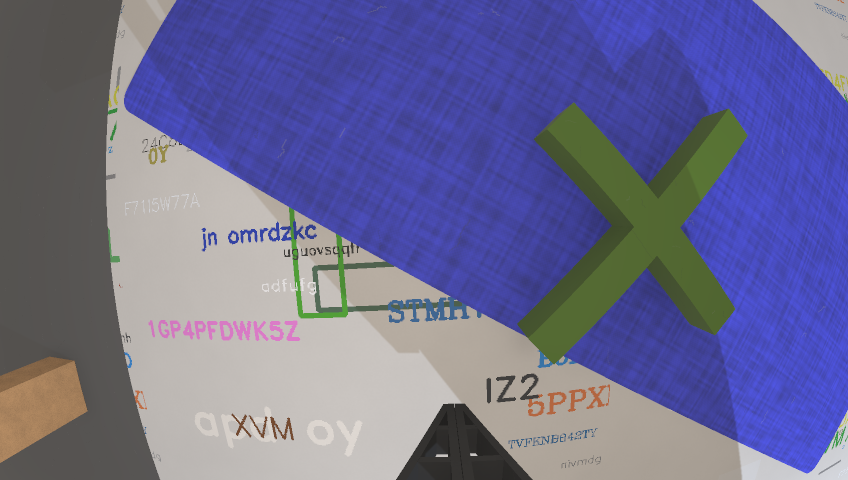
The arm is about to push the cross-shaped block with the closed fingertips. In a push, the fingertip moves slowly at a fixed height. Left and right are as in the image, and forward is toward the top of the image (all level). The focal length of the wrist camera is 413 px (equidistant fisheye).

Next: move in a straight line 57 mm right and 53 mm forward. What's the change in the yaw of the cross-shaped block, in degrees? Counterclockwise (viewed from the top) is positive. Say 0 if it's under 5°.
0

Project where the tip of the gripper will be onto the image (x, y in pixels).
(613, 267)

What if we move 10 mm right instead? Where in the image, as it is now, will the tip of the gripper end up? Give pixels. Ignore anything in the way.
(482, 413)

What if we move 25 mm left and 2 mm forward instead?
(385, 408)

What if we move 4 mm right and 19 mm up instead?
(470, 440)

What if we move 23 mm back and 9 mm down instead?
(451, 453)

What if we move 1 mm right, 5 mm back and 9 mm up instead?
(458, 437)
